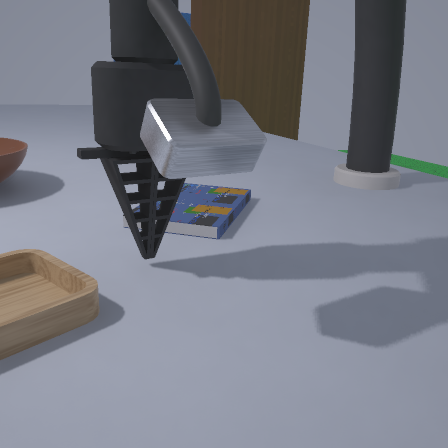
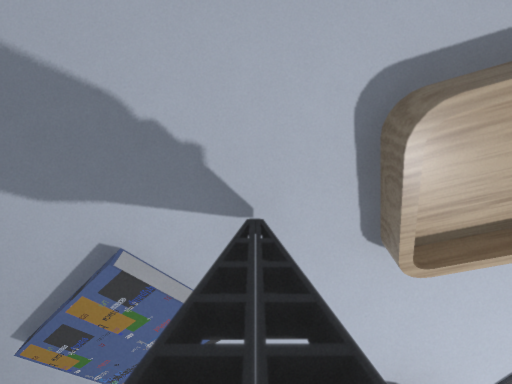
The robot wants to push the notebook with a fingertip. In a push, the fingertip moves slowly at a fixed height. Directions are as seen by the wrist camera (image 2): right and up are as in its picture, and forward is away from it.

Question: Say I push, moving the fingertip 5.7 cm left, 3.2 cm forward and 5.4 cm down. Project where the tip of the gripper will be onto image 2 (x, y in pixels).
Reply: [166, 300]

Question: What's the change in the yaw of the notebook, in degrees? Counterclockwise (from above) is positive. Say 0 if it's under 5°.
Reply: 0
